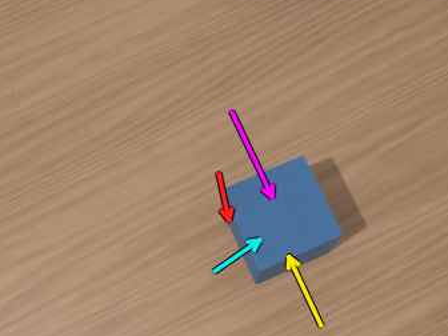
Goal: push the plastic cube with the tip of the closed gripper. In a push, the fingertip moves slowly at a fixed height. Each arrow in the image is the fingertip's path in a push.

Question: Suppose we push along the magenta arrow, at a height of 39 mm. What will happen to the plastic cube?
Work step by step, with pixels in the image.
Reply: The push goes from (231, 112) to (272, 197).
In the image, it goes mostly down.
The center of mass is at (278, 223). Projected to the push's height, it's at (280, 215).
The push's line passes through the center of mass.
Pushing down, through the center of mass, slides it with almost no turn.
Answer: It slides along with almost no turn.
